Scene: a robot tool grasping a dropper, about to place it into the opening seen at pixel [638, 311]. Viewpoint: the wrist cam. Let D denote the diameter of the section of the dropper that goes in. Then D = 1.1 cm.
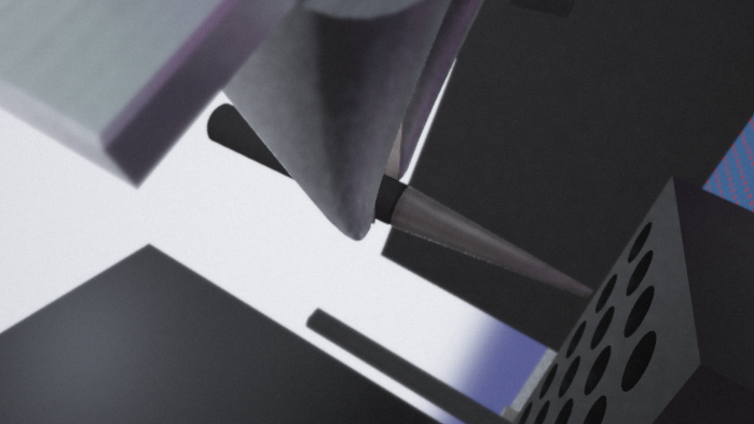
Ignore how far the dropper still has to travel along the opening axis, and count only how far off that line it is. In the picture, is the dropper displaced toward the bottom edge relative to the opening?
Yes

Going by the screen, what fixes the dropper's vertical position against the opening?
Bring it higher

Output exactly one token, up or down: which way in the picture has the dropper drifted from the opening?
down

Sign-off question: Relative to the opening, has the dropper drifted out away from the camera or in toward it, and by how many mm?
Out away from the camera, 7.8 mm

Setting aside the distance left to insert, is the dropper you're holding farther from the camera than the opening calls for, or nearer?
Farther

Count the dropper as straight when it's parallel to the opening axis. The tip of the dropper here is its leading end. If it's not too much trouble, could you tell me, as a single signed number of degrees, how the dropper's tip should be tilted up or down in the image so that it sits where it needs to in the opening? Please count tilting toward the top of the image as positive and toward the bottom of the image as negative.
-3°

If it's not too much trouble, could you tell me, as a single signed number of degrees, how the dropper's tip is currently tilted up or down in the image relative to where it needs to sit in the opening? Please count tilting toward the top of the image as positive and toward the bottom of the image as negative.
+3°
